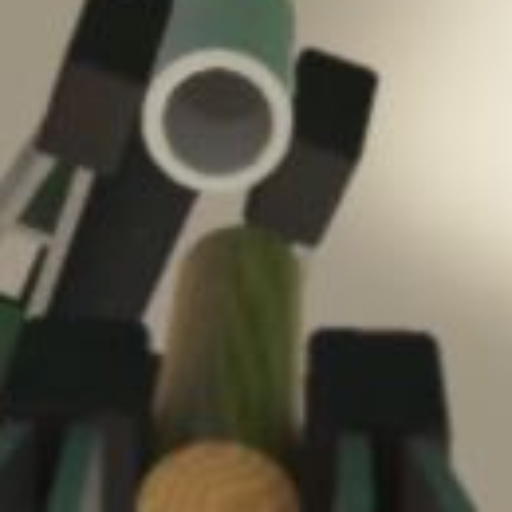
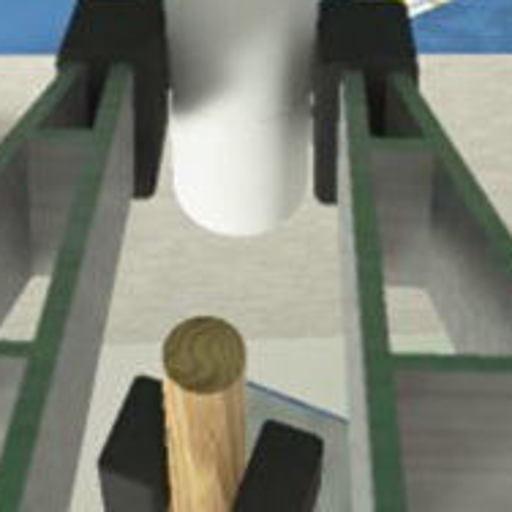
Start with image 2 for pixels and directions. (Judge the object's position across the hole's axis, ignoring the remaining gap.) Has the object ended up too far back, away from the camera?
No
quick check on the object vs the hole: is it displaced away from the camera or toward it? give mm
toward the camera, 1.7 mm
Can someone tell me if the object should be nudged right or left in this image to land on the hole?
It should be nudged right.
